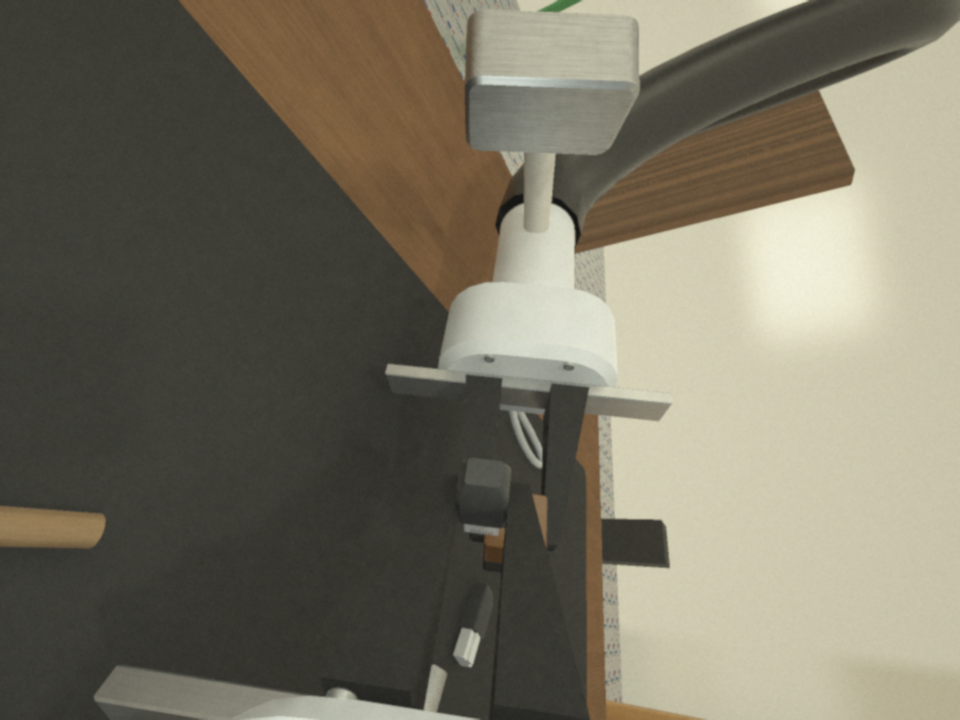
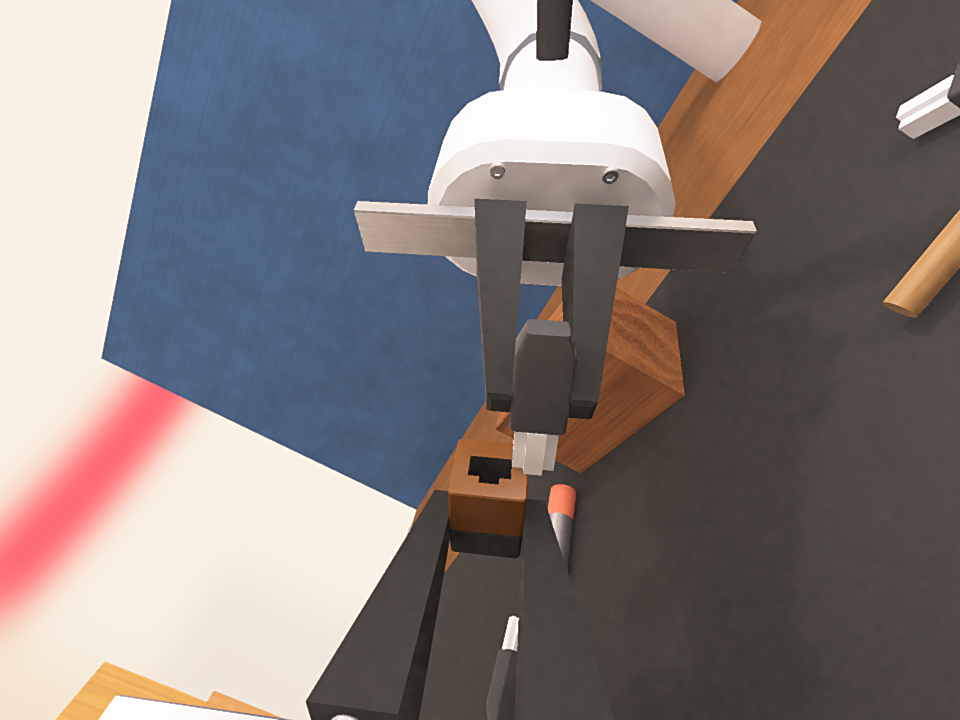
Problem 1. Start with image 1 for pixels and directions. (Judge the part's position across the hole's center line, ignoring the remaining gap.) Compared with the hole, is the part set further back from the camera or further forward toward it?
Further forward
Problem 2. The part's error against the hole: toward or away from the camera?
Toward
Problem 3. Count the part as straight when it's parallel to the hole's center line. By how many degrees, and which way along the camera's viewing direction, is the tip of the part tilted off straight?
3.6° away from the camera
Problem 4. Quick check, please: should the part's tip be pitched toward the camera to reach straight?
Yes
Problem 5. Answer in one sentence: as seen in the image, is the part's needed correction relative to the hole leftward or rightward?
Its needed correction is rightward.
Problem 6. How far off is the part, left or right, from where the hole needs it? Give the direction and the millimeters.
11.7 mm left
